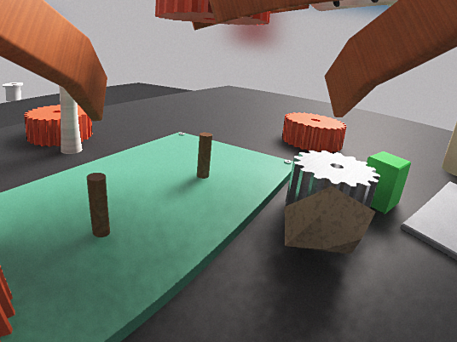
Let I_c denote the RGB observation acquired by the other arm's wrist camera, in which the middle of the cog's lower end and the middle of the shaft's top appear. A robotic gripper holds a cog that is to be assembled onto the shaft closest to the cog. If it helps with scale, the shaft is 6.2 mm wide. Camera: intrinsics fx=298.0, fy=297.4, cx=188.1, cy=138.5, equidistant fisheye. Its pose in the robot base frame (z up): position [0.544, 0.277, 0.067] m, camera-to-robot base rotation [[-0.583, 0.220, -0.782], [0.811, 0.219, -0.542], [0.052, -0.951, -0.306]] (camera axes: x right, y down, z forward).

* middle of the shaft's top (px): (205, 134)
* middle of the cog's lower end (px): (212, 19)
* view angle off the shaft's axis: 73 degrees
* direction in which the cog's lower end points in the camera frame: [-0.05, 0.95, 0.31]
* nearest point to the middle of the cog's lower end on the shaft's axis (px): (213, 18)
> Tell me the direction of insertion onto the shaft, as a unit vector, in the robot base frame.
[0.00, 0.00, -1.00]
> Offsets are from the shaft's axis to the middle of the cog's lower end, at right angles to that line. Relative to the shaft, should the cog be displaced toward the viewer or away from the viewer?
Toward the viewer
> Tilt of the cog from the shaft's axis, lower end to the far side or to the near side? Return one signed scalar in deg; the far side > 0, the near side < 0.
0
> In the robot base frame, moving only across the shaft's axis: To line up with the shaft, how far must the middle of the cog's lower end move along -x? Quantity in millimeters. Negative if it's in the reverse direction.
-2.6
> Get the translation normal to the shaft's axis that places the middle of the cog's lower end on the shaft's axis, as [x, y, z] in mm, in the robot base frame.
[2.6, 2.3, 0.0]
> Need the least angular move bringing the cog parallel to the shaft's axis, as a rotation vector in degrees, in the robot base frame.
[0, 0, 0]
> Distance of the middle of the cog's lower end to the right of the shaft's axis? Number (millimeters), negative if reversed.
-0.6
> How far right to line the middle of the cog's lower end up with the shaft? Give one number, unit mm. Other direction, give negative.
0.6
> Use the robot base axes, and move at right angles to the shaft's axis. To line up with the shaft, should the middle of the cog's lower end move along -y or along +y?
+y
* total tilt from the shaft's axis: 0 degrees
